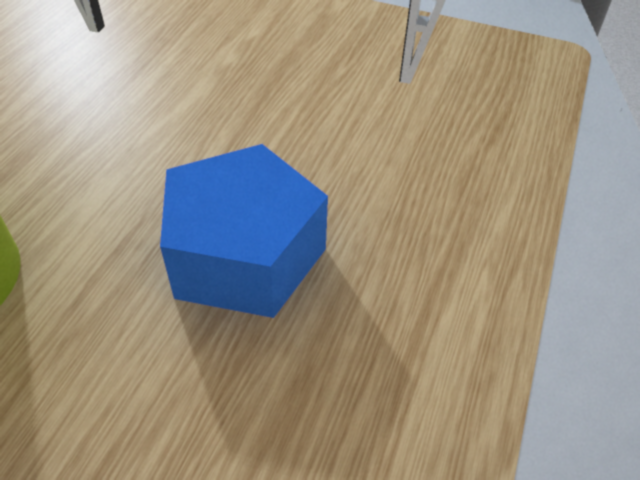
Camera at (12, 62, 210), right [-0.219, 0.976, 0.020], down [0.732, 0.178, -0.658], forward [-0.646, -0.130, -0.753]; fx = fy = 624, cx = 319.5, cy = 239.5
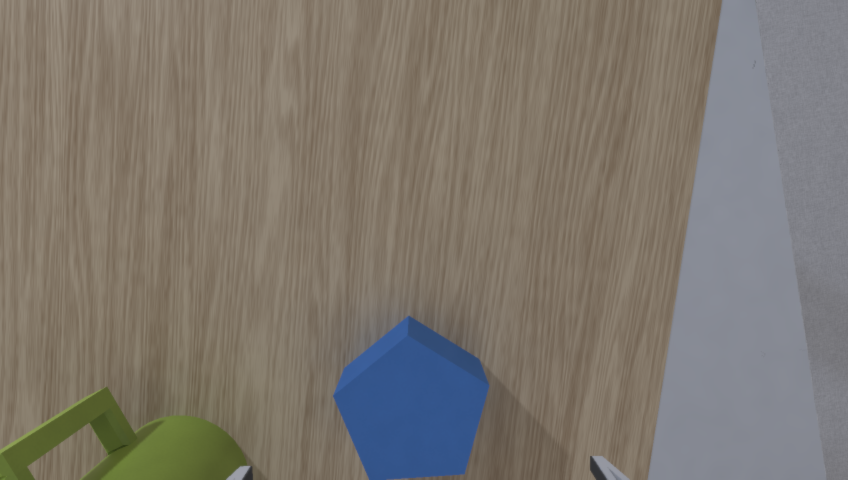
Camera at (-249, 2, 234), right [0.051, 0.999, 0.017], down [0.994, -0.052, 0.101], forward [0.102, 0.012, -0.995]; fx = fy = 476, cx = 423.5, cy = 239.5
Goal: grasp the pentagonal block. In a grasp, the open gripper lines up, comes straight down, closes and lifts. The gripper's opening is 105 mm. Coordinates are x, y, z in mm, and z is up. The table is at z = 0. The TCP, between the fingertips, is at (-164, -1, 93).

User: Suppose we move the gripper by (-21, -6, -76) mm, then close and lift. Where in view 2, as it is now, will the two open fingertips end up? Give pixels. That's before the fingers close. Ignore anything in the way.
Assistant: (291, 334) and (516, 328)

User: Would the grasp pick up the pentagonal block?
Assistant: No

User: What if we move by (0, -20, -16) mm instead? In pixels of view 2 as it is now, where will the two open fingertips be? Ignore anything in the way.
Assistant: (211, 448) and (516, 439)
